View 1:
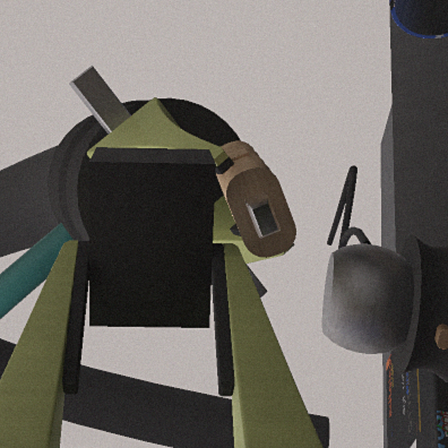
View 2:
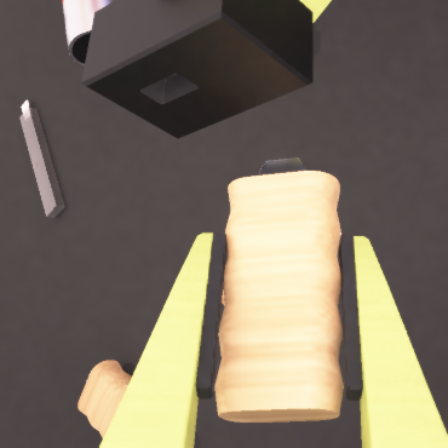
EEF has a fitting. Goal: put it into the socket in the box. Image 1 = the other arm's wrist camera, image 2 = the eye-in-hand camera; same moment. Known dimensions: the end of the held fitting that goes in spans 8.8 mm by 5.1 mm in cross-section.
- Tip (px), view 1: [265, 219]
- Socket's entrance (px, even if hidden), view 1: [142, 202]
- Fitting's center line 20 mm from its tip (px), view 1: [252, 197]
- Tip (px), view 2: [284, 163]
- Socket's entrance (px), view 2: [169, 89]
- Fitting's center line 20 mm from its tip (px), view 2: [282, 262]
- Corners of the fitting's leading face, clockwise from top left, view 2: [266, 160], [298, 157], [303, 166], [271, 169]
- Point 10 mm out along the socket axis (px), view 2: [163, 139]
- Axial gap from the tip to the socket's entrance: 4.2 mm
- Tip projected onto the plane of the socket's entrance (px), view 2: [285, 144]
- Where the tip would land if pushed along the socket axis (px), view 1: [268, 225]

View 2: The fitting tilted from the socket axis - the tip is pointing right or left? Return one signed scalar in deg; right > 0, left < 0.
0

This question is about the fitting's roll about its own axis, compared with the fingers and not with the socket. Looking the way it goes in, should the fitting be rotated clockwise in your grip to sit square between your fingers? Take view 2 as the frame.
Yes

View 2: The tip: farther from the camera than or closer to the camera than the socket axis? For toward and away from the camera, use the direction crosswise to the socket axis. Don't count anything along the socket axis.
Farther

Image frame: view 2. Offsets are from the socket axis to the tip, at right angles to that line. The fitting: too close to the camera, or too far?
Too far

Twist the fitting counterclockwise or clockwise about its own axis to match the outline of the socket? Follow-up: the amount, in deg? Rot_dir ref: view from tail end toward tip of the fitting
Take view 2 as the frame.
23° counterclockwise

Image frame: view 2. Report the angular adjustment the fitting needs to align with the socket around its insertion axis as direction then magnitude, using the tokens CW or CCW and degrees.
CCW 23
